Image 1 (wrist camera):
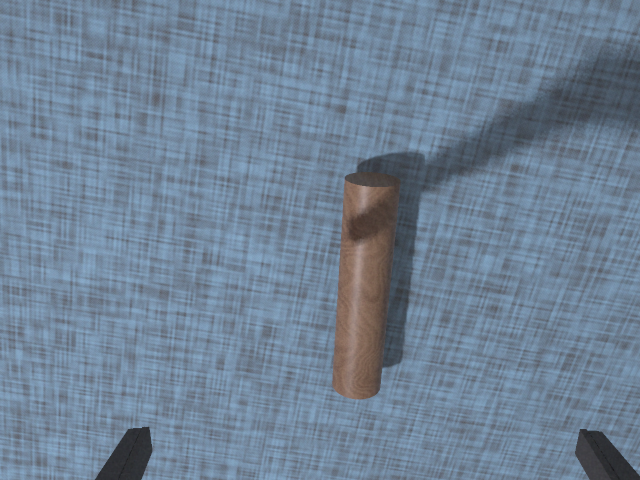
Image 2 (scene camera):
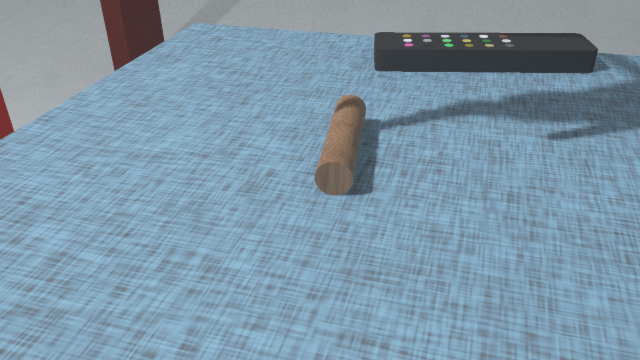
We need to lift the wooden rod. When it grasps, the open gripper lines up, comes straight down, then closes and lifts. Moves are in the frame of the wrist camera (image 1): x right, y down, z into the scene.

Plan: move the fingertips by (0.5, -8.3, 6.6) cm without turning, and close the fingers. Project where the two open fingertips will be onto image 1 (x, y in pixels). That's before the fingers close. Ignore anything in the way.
(218, 154) and (510, 154)

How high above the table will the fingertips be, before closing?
0.2 cm

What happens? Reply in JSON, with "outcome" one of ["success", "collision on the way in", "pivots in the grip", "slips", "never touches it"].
{"outcome": "never touches it"}
